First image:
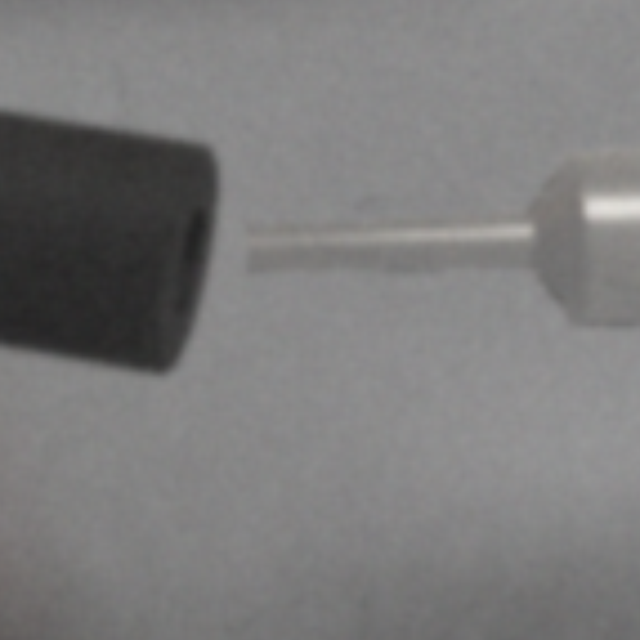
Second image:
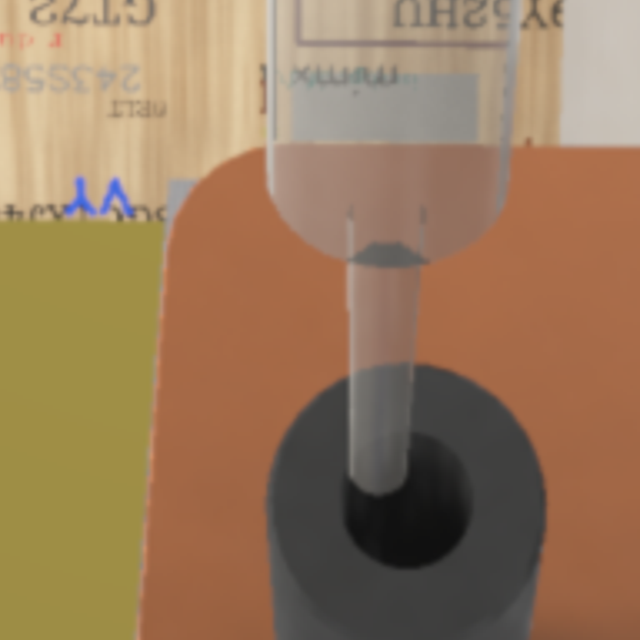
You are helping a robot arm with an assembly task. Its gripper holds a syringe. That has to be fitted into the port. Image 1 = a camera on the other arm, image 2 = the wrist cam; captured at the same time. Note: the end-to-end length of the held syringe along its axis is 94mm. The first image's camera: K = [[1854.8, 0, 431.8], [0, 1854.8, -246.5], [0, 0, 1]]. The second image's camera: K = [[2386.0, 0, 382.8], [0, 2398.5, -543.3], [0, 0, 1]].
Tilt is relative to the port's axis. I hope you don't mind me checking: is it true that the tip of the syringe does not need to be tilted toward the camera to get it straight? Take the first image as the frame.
Yes
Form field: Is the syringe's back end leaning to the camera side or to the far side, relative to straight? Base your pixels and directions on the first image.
The back end leans 11° to the far side.
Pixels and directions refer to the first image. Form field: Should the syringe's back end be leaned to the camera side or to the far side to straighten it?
The back end should be leaned 11° to the camera side.
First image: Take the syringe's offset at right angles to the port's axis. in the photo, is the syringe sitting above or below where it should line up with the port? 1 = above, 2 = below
1
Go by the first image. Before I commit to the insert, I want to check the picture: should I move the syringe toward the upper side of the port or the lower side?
Move it toward the lower side in the picture.
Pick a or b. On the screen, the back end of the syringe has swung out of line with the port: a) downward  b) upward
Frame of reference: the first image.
b
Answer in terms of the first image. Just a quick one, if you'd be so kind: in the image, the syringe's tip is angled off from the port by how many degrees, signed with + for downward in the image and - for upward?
+11°
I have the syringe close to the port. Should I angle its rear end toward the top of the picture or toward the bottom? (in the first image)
Bottom
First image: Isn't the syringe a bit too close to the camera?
Yes
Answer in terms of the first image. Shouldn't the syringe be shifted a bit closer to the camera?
No
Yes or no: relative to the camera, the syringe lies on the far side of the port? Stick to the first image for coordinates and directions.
No
